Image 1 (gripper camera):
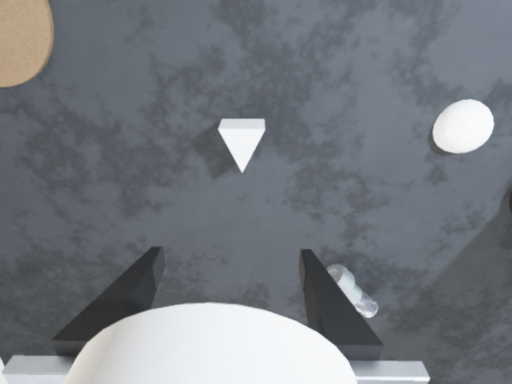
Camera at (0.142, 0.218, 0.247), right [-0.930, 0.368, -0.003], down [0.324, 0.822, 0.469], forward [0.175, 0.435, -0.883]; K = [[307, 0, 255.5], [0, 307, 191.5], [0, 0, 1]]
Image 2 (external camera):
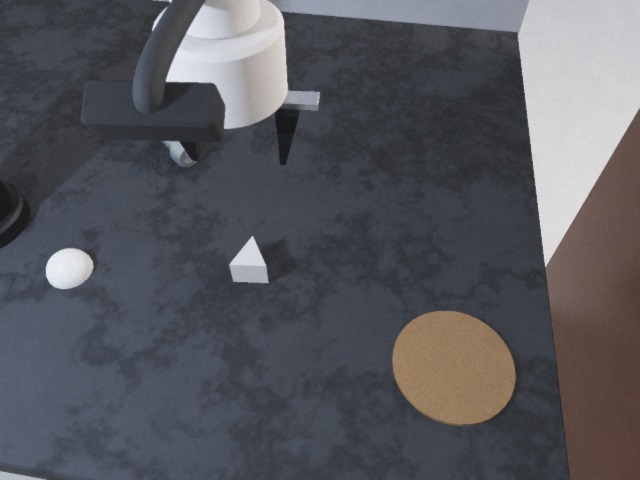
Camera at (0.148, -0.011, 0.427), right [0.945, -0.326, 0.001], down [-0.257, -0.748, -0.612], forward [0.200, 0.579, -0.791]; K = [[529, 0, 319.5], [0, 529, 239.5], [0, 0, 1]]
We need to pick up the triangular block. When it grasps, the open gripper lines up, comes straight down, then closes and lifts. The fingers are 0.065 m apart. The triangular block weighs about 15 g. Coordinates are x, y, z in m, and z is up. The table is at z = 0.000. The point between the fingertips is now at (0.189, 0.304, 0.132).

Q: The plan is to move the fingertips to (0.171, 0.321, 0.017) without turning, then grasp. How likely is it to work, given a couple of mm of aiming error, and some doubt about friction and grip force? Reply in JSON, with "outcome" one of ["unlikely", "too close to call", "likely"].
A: {"outcome": "unlikely"}

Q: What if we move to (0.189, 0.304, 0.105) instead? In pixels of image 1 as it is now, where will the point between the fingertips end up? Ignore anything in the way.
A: (235, 225)

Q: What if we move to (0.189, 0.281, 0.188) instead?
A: (185, 327)
